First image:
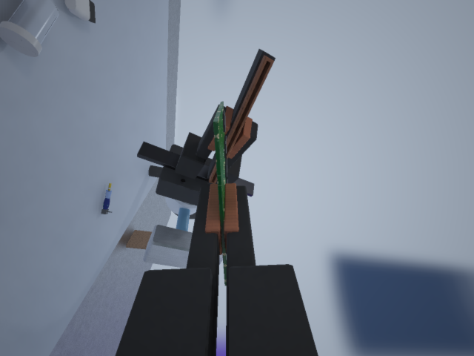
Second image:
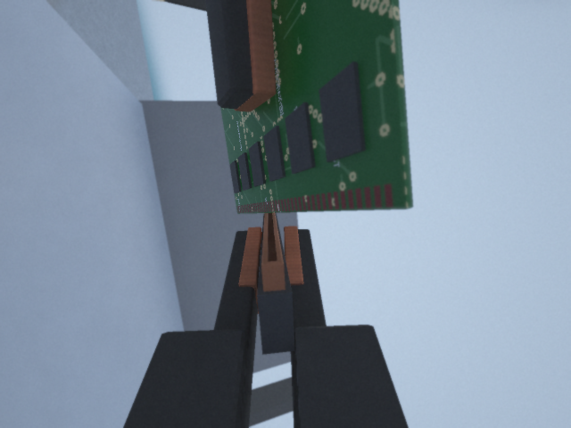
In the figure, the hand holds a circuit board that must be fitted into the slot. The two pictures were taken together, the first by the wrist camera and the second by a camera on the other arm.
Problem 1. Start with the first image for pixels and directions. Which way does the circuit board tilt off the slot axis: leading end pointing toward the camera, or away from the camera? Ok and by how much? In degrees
Away, 10 degrees
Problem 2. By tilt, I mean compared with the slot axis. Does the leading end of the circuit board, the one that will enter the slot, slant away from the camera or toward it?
away
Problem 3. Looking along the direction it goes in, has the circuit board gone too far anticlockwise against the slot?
Yes
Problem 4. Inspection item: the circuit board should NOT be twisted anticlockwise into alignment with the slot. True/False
True
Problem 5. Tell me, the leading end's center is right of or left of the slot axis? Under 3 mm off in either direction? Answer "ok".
Left
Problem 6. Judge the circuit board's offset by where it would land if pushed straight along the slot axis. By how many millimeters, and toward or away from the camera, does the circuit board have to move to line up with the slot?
23 mm toward the camera.
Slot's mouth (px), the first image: (234, 134)
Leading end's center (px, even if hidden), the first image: (225, 168)
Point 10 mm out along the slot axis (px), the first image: (235, 141)
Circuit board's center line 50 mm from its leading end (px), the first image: (223, 213)
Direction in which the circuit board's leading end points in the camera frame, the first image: [-0.04, -0.51, 0.86]
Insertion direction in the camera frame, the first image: [-0.04, -0.64, 0.76]
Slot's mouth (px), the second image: (270, 219)
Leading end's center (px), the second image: (277, 212)
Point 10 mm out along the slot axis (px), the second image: (268, 196)
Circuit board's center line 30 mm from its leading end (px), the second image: (264, 116)
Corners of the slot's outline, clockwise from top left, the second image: (267, 203), (271, 203), (277, 258), (267, 259)
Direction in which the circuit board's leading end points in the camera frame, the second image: [0.13, 0.99, 0.11]
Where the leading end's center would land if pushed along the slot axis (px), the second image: (278, 234)
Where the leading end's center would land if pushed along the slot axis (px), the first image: (225, 163)
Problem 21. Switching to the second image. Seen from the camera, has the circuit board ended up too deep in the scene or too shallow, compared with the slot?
Too shallow
